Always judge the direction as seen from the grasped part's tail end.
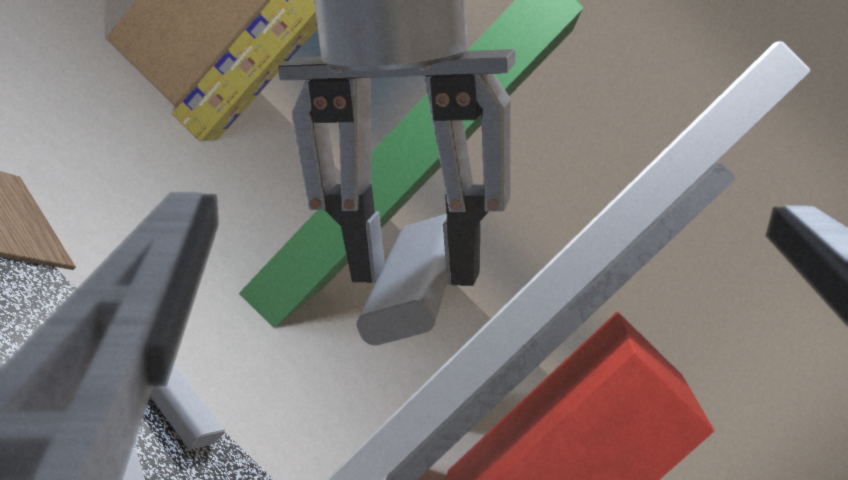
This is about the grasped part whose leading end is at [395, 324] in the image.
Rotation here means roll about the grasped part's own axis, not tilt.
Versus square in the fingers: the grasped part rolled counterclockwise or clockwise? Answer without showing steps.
Clockwise
